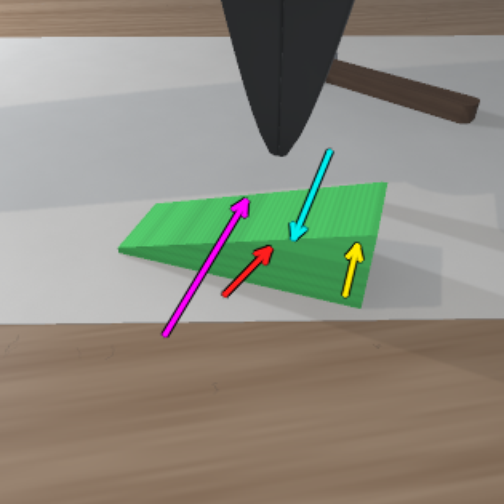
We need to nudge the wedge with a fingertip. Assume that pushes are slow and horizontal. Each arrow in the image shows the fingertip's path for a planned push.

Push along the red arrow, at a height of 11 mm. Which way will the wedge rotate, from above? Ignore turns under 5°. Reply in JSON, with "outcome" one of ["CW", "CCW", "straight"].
{"outcome": "straight"}
